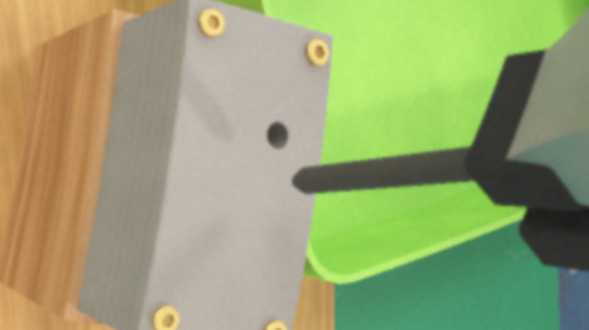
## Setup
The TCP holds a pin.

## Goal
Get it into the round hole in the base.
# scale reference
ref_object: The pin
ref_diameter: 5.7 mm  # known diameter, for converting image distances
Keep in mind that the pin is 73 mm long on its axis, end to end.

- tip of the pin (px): (297, 181)
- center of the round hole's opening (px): (278, 135)
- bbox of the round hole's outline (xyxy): [267, 121, 288, 149]
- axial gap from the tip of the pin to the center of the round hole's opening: 13.1 mm
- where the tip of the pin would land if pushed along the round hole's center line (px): (264, 180)
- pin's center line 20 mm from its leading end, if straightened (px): (354, 183)
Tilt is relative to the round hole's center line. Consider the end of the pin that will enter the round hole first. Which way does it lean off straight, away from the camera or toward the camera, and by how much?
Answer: Toward the camera, 3°
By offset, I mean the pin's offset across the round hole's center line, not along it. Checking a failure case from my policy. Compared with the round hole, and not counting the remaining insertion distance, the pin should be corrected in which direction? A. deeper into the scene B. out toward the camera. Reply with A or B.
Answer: A
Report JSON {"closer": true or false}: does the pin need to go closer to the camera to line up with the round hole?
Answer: {"closer": false}
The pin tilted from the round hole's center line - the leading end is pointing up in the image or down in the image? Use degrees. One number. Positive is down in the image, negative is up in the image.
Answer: 4
